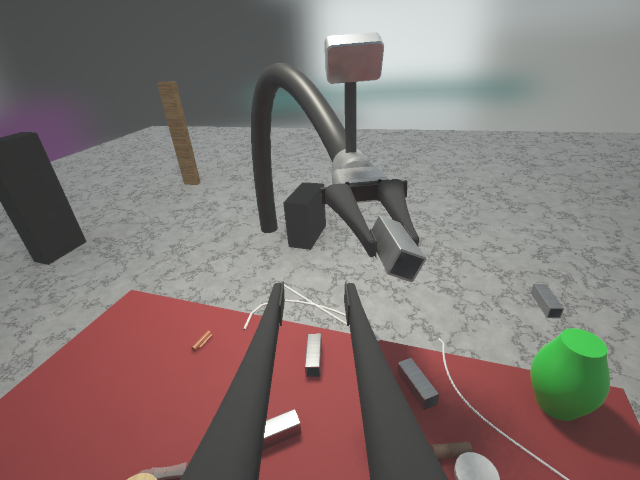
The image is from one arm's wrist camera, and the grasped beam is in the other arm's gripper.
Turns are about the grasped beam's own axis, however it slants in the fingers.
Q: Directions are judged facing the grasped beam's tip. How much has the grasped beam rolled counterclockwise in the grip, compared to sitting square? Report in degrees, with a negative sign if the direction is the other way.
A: -27
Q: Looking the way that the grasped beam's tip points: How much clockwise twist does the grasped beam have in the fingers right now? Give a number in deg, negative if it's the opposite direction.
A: -27
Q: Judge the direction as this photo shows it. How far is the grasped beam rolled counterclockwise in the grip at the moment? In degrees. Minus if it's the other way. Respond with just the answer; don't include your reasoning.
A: -27
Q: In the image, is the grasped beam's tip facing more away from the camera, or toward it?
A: Toward
